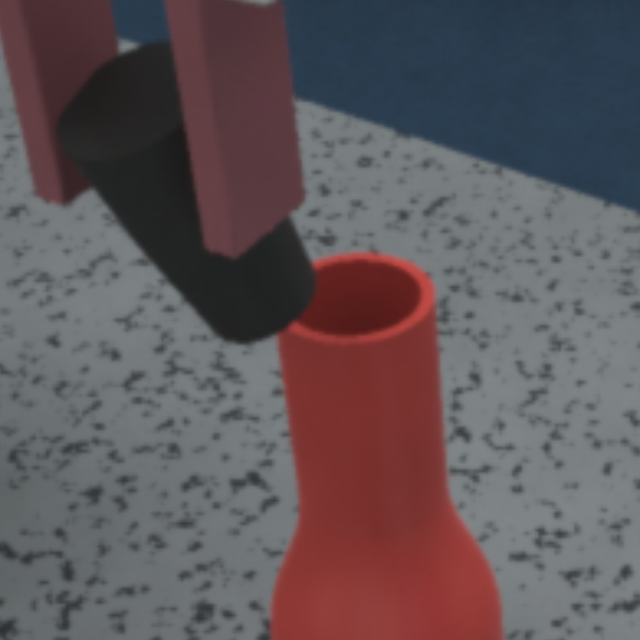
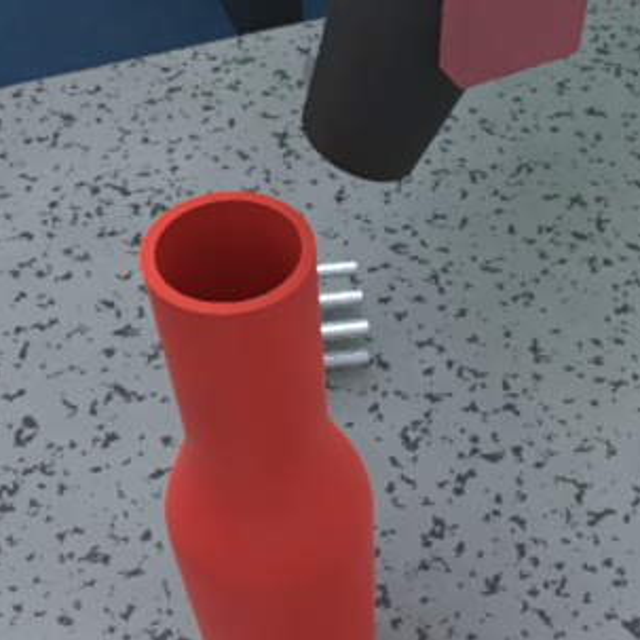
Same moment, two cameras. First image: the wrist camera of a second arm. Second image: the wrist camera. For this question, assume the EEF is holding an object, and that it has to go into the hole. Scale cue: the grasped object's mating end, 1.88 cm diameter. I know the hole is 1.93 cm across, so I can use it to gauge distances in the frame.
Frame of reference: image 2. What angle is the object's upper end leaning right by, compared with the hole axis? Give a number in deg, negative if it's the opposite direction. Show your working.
Leading end at [360, 137]
10 mm back along its center line: [389, 70]
If it were straight, that would be at [359, 64]
The difference has a component of 30.4 px right
At about 8.48 px/mm, that's 30.4 / 8.48 = 3.6 mm
Its upper end leans asin(3.6 / 10) = 21° that way, so its leading end points left
Final answer: 21

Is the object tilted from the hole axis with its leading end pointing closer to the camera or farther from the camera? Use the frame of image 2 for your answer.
farther

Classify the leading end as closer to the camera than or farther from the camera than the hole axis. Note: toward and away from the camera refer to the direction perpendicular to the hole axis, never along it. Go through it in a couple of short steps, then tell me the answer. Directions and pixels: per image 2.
Image 2: leading end at [360, 137], hole at [228, 249]
Image 1: leading end at [262, 298], hole at [353, 296]
Let g be the gap along the axis, d the offset away from image 2's camera, and s the offset to the right in image 2
s ≈ 18.0 mm
In image 2 it looks 11.4 mm out along the axis: 0.74 g + 0.67 d - 0.06 s = 11.4
In image 1 it looks 0.9 mm out along the axis: 0.84 g - 0.46 d - 0.29 s = 0.9
Solving: g = 10.9 mm, d = 6.6 mm
Final answer: farther

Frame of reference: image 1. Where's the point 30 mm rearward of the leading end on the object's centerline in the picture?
[151, 128]

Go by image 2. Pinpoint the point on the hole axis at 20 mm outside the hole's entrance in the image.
[206, 116]

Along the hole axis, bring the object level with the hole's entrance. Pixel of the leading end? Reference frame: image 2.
[361, 206]

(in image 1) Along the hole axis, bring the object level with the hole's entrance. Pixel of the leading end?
[272, 367]

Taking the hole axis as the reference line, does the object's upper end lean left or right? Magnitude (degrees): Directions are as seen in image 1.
left, 19°

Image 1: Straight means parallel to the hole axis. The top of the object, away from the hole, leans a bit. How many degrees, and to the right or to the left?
19° to the left
